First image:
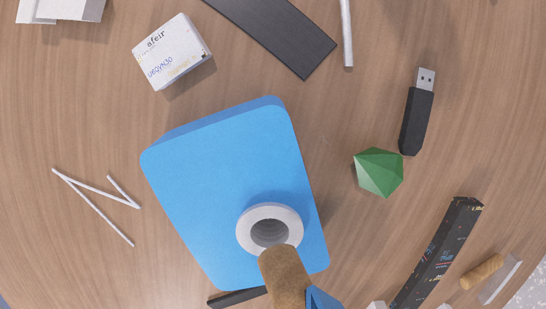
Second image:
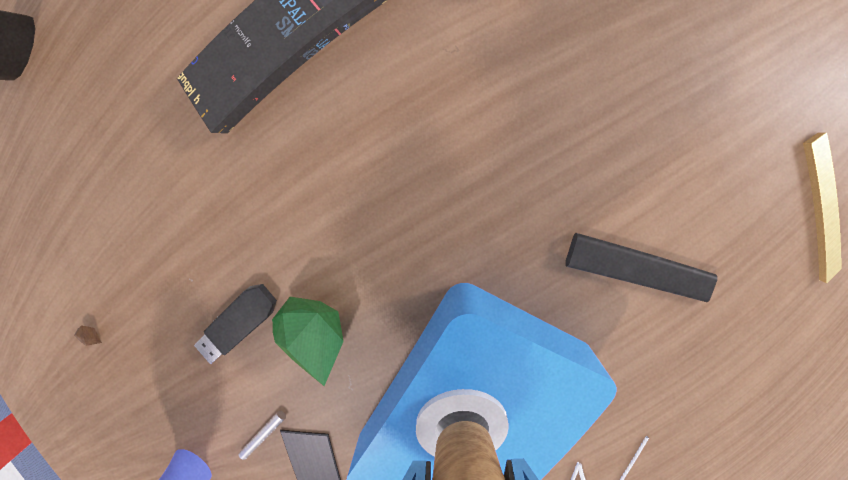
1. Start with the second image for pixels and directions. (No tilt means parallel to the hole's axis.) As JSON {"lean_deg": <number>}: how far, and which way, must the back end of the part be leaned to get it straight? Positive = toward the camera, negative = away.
{"lean_deg": -23}
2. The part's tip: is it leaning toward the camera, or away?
away
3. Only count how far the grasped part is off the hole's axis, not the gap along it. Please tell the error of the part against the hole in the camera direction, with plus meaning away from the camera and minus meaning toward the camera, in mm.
-3.1 mm
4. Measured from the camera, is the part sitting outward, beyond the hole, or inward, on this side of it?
Inward
